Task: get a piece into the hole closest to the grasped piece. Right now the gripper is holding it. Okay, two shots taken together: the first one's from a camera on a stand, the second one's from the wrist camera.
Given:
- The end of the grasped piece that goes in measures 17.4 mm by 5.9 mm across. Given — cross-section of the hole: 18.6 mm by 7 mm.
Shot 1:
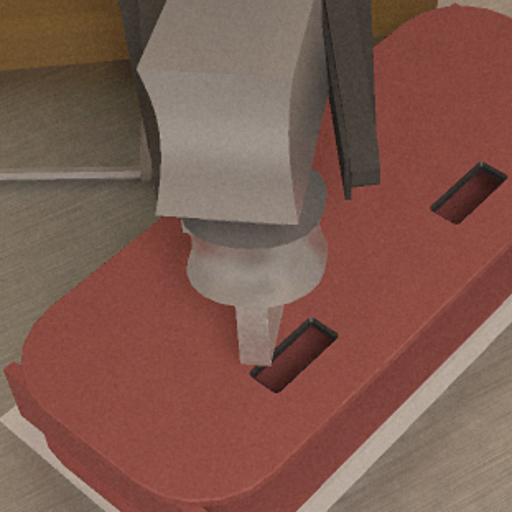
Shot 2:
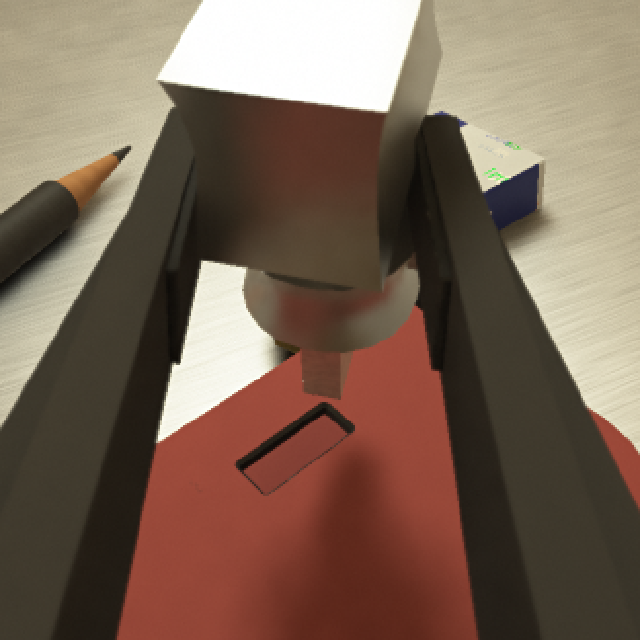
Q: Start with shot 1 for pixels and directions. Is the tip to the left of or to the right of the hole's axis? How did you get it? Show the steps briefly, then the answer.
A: Tip at (262, 336), hole at (294, 354)
Gap along the axis ≈ 14.8 mm
Pushed straight in, it lands at (267, 380)
Its miss has a component of 28.8 px left
Scale that way ≈ 4.87 px/mm
Offset = 28.8 / 4.87 = 5.9 mm
Answer: left
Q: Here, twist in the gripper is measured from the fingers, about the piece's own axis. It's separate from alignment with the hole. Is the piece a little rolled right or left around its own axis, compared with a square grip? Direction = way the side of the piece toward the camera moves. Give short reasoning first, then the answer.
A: Across its tip, its midline runs from (248, 334) to (277, 337)
Square in the fingers, that would run from (248, 337) to (277, 334)
So it's rolled about 13° left
Answer: left
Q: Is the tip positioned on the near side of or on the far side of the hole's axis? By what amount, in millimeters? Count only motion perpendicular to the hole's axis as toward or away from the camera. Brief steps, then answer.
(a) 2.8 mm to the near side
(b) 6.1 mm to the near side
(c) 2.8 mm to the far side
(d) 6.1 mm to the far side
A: Shot 1: tip at (262, 336), hole at (294, 354)
Shot 2: tip at (335, 352), hole at (296, 445)
Let g be the gap along the axis, d the offset away from shot 1's camera, and s the offset to the right in shot 1
s ≈ -5.9 mm
In shot 1 it looks 4.0 mm out along the axis: 0.61 g + 0.8 d + 0.01 s = 4.0
In shot 2 it looks 13.9 mm out along the axis: 0.65 g - 0.76 d + 0.04 s = 13.9
Solving: g = 14.6 mm, d = -6.1 mm
Answer: b
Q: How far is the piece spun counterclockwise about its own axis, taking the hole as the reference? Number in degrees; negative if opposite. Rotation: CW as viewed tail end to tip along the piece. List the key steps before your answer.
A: Across its tip, its midline runs from (248, 334) to (277, 337)
Matched to the hole, that would run from (252, 329) to (273, 342)
So it's rolled about 34° counterclockwise
Answer: 34
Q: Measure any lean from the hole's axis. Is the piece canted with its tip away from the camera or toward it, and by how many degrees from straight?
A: Tip toward the camera, 10°
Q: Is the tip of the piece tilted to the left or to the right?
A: The tip is tilted to the left.
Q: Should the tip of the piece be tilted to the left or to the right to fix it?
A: The tip should be tilted to the right.
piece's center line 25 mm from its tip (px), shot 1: (256, 233)
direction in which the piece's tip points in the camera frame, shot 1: [0.01, 0.72, 0.69]
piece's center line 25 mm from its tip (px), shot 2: (332, 246)
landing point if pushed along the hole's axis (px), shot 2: (333, 417)
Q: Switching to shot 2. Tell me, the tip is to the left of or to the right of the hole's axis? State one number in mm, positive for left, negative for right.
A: -6.1
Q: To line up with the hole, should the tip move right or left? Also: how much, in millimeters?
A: 6.1 mm left
